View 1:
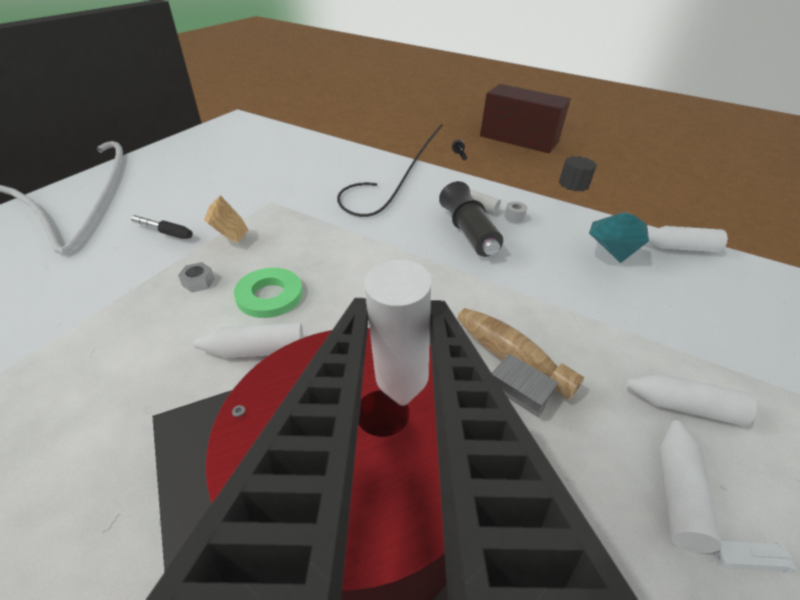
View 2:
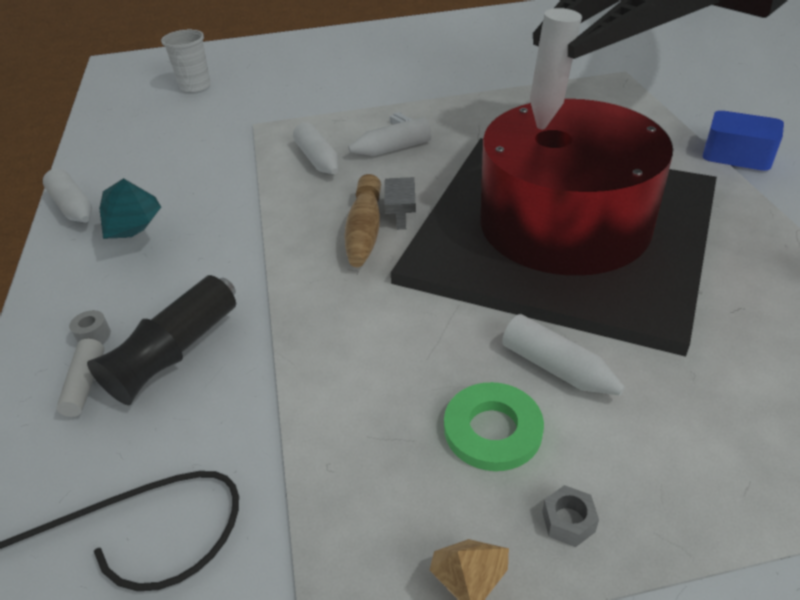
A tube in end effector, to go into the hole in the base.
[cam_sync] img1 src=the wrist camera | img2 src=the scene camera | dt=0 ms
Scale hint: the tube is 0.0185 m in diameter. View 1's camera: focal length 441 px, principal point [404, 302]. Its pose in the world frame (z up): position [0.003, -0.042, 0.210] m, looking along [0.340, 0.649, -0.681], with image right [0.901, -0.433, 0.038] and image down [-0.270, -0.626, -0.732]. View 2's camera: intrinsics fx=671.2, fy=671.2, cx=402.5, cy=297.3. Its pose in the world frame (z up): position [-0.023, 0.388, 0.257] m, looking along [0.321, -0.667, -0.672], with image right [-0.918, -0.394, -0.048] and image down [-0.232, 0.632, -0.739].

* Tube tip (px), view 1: [403, 399]
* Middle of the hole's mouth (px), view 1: [382, 412]
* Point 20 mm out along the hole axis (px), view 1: [382, 380]
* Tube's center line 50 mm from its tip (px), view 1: [399, 310]
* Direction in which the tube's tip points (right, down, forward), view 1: [0.02, 0.69, 0.73]
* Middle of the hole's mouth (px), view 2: [553, 138]
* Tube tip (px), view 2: [541, 127]
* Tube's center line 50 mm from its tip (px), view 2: [558, 39]
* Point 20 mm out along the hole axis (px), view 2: [557, 105]
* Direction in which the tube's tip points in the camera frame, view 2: [-0.04, 0.74, 0.67]
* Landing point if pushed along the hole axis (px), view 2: [540, 135]
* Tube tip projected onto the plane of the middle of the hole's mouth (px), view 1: [402, 407]

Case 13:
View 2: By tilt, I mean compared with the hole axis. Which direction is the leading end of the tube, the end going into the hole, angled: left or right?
left

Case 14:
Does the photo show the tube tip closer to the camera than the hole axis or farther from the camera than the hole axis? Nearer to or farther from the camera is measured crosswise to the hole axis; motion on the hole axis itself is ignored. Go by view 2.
Farther
